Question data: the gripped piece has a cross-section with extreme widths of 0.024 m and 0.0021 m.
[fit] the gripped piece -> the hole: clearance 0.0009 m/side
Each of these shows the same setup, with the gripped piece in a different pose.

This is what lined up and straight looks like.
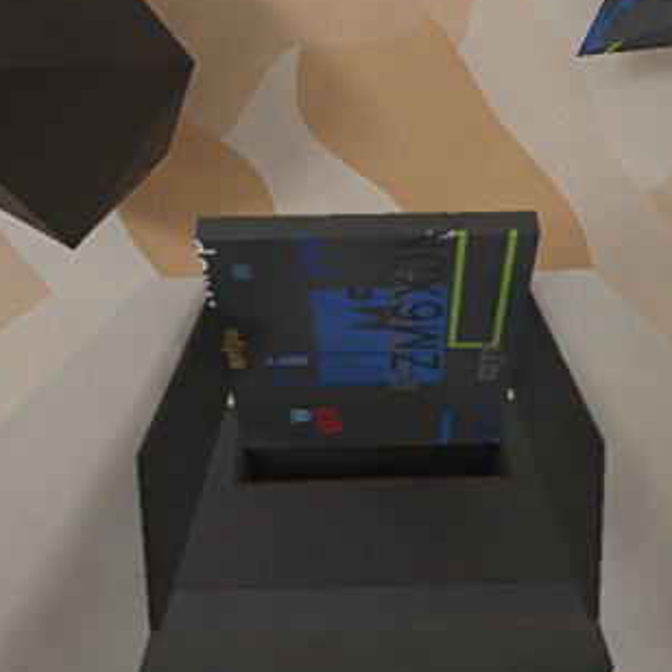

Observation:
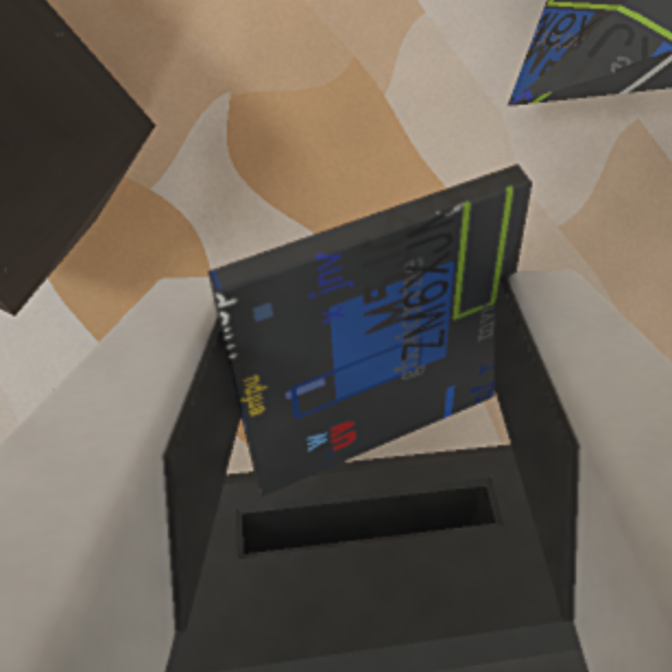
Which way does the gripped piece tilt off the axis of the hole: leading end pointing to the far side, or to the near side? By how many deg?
far side, 2°

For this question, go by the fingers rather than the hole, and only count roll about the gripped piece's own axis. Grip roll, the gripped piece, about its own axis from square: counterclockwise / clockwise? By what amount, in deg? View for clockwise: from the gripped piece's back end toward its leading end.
counterclockwise, 23°

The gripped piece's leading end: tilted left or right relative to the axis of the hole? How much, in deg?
right, 6°

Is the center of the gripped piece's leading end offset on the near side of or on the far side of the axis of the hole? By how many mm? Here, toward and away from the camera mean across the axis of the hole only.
far side, 2.5 mm

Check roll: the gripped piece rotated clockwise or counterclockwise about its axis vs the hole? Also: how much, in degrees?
counterclockwise, 15°

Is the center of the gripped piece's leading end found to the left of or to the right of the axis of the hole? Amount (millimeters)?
left, 1.0 mm

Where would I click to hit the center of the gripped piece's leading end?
(378, 436)

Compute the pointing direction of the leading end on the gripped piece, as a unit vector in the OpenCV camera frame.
[0.00, 0.71, 0.70]

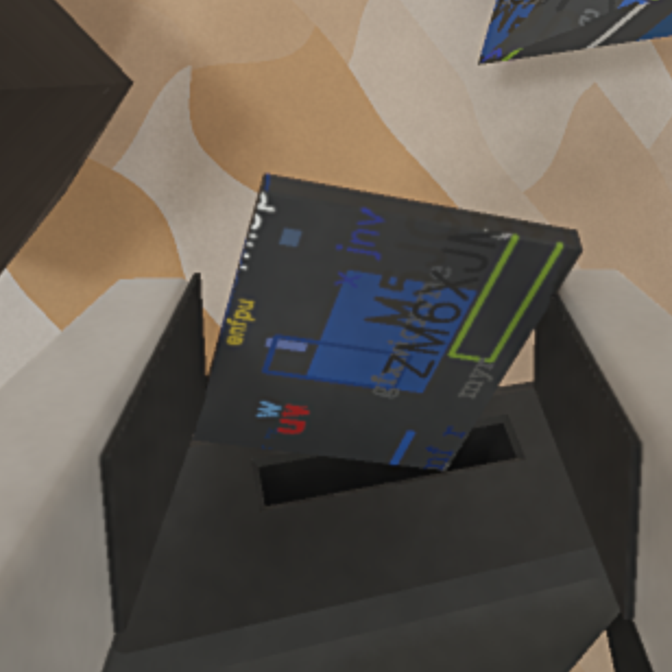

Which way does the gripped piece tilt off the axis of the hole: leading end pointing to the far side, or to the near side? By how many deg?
near side, 4°

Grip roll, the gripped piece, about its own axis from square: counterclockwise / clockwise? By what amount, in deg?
counterclockwise, 1°

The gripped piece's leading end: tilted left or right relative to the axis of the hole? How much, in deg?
left, 7°

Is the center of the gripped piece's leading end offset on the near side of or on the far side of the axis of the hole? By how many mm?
near side, 3.2 mm

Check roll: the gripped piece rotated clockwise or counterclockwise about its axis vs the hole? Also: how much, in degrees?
clockwise, 13°

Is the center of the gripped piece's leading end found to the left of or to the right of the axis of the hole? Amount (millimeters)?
left, 6.8 mm

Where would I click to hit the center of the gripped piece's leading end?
(322, 446)

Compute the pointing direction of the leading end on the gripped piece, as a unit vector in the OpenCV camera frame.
[-0.27, 0.75, 0.61]

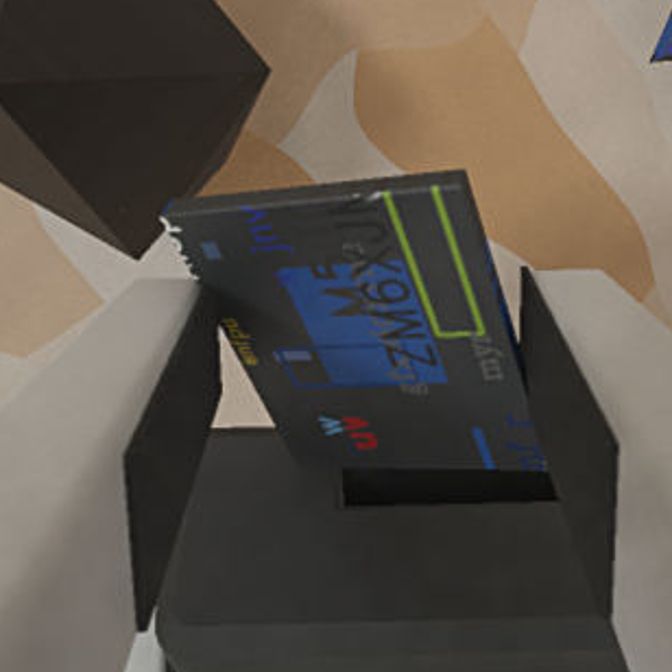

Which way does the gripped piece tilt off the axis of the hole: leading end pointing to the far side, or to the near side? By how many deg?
near side, 9°

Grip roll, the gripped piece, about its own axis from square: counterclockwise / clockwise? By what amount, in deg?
clockwise, 14°

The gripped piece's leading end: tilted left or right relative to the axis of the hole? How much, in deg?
right, 18°

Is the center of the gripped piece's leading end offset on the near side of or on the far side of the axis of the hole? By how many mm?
near side, 1.0 mm

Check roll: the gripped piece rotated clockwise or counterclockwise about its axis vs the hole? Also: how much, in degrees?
clockwise, 12°

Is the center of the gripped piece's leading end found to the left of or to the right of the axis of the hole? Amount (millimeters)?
left, 5.4 mm

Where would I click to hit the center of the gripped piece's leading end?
(420, 459)

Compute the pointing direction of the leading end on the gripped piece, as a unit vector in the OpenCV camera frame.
[0.29, 0.81, 0.52]

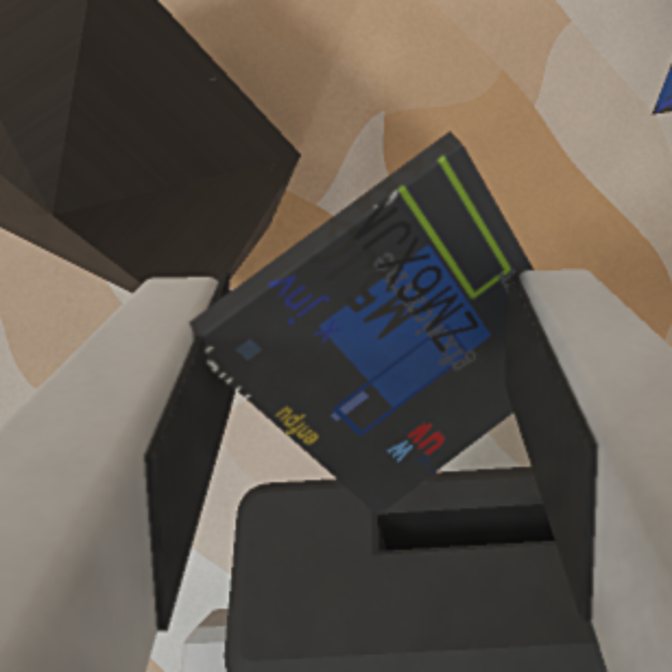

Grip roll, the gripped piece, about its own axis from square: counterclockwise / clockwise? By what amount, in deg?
counterclockwise, 26°

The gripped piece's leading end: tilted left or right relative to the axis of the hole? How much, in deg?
right, 19°

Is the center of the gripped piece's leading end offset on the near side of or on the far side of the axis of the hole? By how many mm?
far side, 1.0 mm

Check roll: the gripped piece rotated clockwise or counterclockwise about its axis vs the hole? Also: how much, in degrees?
counterclockwise, 26°

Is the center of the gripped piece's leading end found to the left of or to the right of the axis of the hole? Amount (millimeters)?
left, 1.7 mm

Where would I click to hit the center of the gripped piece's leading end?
(477, 429)

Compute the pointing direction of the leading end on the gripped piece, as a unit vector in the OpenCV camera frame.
[0.42, 0.65, 0.63]
